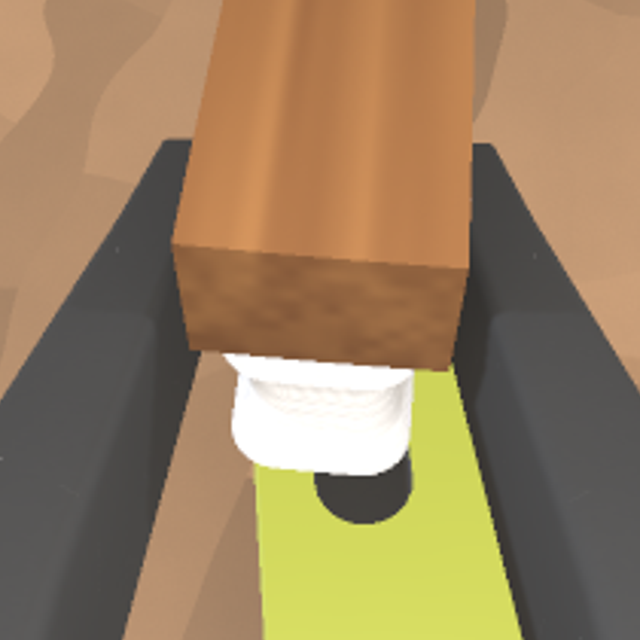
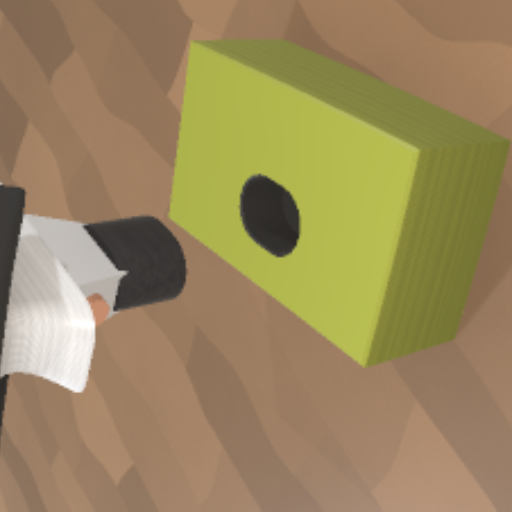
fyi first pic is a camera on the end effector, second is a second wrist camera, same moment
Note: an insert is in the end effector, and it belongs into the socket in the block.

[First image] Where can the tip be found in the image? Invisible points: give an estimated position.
(332, 396)
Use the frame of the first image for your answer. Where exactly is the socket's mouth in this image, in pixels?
(362, 465)
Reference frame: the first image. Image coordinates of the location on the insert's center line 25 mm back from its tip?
(334, 309)
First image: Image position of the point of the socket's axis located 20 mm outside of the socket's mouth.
(366, 413)
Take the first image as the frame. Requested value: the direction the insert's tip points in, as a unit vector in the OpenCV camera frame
[-0.03, 0.67, 0.74]
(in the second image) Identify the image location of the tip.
(161, 256)
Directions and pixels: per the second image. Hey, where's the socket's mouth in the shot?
(268, 215)
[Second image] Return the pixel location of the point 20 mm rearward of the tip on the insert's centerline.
(74, 272)
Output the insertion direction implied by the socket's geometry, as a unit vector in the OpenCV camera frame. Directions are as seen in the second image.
[0.87, -0.17, 0.47]
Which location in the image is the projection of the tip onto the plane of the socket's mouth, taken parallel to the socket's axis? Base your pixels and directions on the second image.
(266, 238)
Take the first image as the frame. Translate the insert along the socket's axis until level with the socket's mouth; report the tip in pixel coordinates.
(330, 470)
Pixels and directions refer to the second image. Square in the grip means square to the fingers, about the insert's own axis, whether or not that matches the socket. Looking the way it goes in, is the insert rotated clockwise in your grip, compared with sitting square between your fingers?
Yes
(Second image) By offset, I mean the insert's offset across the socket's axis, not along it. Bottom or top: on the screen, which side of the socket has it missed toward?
bottom
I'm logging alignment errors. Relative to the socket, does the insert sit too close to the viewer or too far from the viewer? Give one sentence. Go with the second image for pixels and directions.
It sits too far from the viewer.
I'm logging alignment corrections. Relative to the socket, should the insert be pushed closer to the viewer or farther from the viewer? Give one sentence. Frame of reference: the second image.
It should be pushed closer to the viewer.
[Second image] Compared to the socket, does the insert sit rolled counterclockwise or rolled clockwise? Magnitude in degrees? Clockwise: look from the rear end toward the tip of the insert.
Clockwise, 10°
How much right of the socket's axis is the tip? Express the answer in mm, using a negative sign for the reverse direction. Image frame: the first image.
-5.1
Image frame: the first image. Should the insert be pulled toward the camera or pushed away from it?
pushed
